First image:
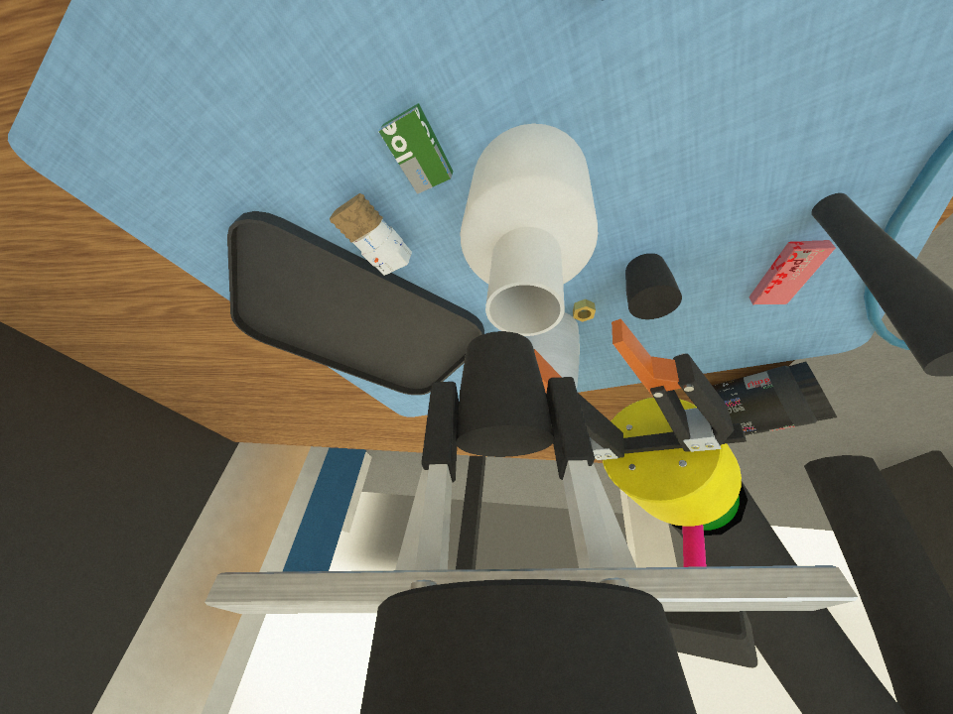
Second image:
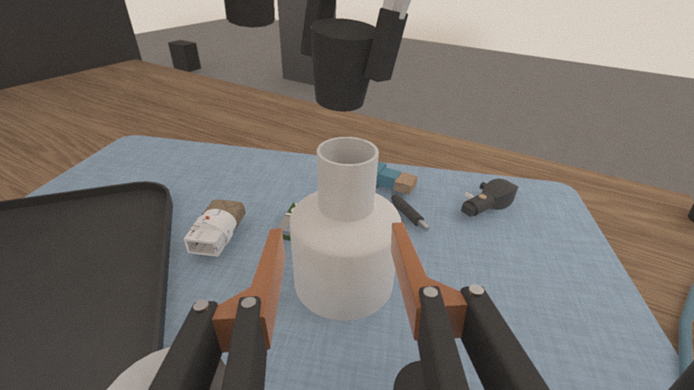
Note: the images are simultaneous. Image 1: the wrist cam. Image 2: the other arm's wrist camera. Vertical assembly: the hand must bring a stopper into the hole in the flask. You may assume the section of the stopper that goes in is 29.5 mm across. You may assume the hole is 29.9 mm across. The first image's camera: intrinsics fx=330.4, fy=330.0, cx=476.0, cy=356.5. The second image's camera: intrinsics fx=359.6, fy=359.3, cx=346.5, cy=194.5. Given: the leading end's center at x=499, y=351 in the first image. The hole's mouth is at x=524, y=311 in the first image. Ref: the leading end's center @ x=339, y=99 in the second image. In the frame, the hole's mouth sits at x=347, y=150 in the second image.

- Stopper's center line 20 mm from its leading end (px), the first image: x=502, y=399
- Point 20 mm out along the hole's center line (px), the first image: x=522, y=348
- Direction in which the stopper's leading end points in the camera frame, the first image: [-0.01, -0.84, 0.54]
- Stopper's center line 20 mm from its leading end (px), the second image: x=342, y=61
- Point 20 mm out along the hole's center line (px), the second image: x=348, y=115
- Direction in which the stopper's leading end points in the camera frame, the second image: [-0.09, 0.75, 0.66]
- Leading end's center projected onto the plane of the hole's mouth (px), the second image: x=339, y=143
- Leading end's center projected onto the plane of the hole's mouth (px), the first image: x=503, y=304
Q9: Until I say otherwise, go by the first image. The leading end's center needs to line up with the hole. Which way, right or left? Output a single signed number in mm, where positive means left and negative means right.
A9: -8.9
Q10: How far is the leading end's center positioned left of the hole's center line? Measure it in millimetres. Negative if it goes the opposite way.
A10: 8.9
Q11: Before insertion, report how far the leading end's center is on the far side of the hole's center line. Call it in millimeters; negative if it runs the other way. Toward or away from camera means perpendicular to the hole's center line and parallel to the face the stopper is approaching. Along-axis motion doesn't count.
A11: -4.0
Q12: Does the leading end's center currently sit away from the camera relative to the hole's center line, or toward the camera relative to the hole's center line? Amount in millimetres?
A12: 4.0 mm toward
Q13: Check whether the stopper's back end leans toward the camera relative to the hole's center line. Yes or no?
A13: No
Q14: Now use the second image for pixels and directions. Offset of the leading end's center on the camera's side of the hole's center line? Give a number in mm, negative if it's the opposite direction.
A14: -8.5
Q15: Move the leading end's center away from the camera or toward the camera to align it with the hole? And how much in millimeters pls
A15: 8.5 mm toward
